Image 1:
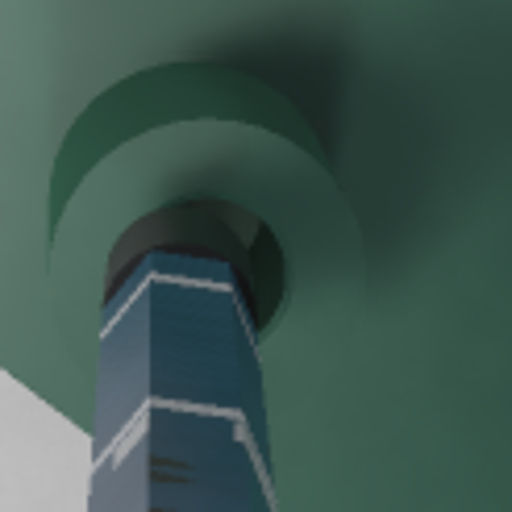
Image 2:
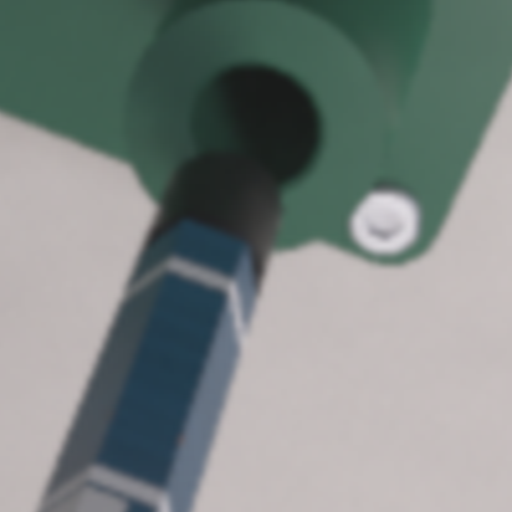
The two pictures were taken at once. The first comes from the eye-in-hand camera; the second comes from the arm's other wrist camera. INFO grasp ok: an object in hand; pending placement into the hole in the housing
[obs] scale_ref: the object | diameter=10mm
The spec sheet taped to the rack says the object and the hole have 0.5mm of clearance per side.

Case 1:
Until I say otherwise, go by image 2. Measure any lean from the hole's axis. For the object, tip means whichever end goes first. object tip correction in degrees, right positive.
2
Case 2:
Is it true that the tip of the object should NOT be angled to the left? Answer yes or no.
yes
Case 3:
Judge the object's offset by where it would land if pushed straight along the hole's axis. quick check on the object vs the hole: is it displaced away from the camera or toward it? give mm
away from the camera, 2.9 mm
